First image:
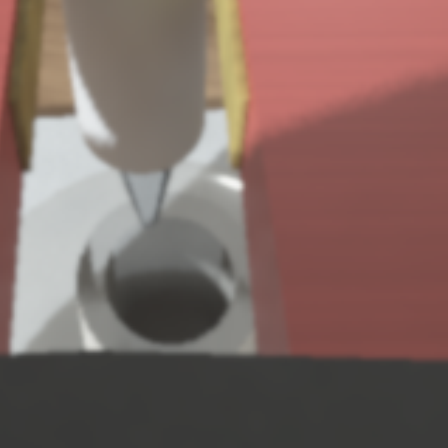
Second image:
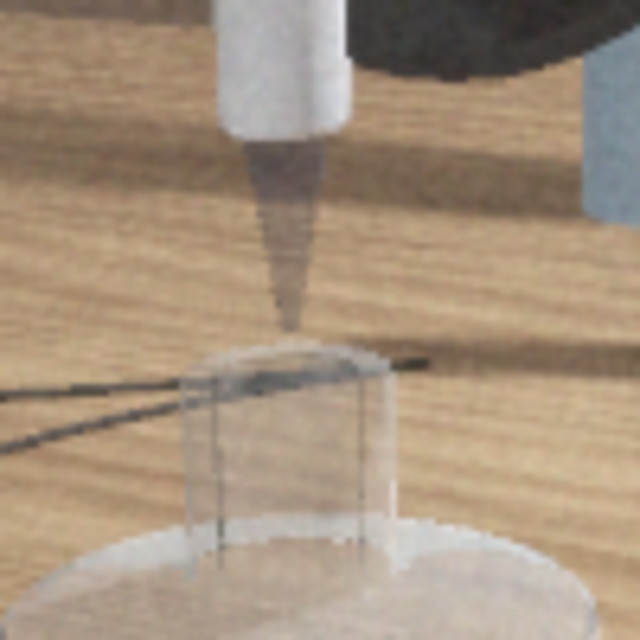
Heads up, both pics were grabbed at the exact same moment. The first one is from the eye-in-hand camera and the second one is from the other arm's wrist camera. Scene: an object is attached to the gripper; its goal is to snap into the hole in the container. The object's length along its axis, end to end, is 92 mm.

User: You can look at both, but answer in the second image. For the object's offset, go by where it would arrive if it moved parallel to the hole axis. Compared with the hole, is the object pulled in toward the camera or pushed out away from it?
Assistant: Pulled in
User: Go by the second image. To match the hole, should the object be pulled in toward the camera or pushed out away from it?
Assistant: Pushed out
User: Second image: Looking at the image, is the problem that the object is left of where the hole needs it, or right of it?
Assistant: It's right of it.
